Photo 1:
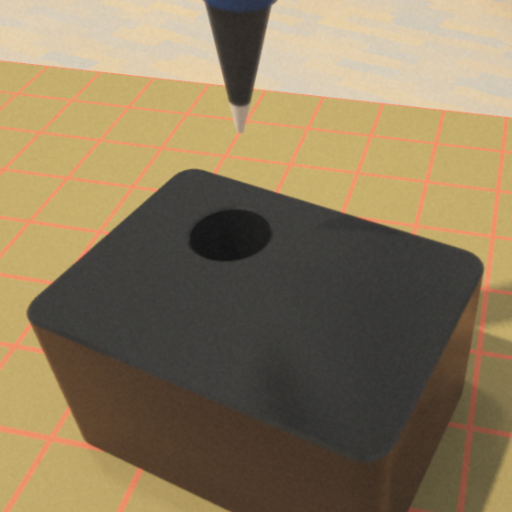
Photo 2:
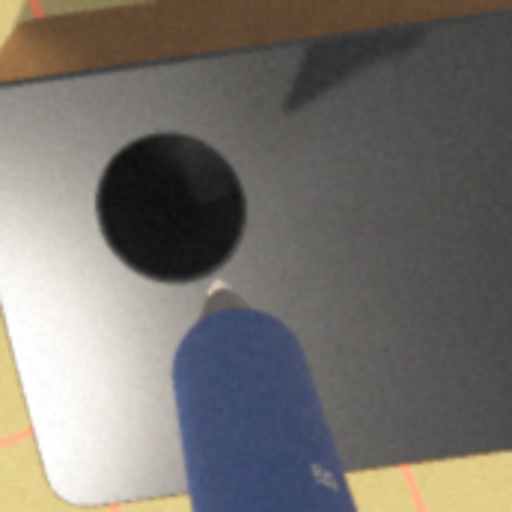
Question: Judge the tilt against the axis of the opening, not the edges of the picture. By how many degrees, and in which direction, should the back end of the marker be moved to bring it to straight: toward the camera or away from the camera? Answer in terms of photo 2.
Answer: 2°, away from the camera
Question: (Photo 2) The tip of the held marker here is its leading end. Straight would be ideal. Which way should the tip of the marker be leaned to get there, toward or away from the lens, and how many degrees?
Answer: Toward the lens, 2°
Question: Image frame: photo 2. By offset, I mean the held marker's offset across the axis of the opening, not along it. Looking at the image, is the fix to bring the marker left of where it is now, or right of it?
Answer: The fix is to bring it left.
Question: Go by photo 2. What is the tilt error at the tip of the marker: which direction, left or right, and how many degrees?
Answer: Left, 7°
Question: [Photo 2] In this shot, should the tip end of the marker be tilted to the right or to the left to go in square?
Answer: It should be tilted to the right.
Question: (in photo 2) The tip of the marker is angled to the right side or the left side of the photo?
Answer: It is angled to the left side.
